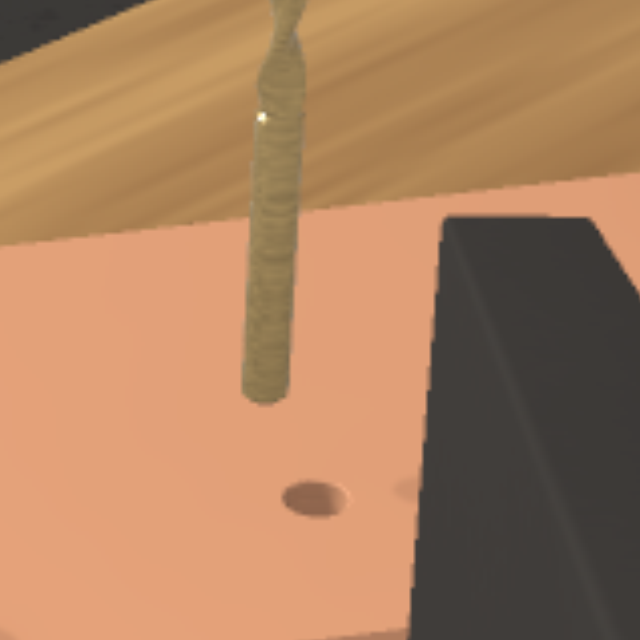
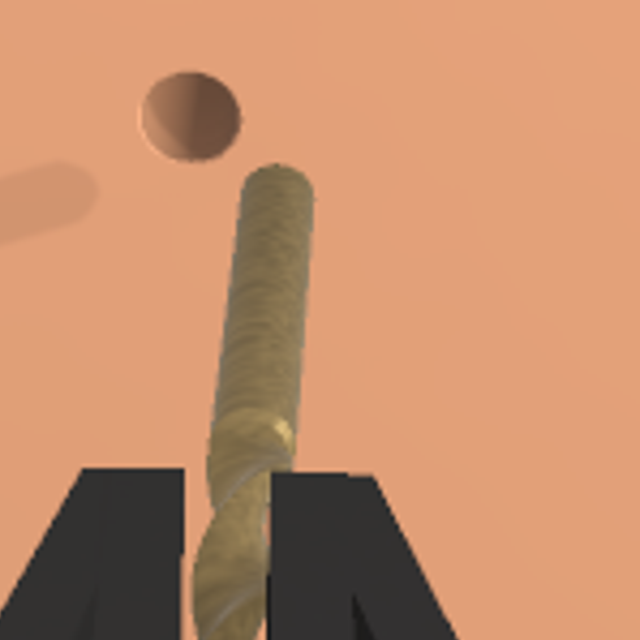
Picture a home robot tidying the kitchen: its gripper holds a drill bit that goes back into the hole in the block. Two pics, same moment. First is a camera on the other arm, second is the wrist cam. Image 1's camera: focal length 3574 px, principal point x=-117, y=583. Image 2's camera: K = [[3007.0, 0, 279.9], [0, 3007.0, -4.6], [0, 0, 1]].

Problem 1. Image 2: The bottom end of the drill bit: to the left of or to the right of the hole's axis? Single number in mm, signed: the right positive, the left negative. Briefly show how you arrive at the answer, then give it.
Leading end at x=277, y=194, hole at x=189, y=118
Gap along the axis ≈ 8.5 mm
Pushed straight in, it lands at x=283, y=126
Its miss has a component of 94.2 px to the right
Scale that way ≈ 18.39 px/mm
Offset = 94.2 / 18.39 = 5.1 mm
=> 5.1
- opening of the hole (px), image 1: x=316, y=498
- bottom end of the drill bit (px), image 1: x=264, y=394
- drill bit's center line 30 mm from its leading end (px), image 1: x=282, y=61
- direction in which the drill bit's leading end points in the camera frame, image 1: [0.01, 0.82, 0.57]
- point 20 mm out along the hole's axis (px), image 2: x=162, y=289
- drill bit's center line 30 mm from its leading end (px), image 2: x=246, y=501
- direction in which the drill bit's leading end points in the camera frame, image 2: [0.04, -0.37, 0.93]
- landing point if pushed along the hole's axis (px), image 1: x=260, y=481
